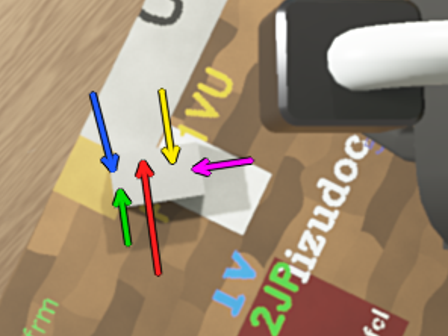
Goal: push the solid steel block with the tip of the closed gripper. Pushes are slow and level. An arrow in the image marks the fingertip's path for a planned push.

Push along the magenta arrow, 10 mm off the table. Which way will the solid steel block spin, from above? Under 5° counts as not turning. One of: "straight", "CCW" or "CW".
straight
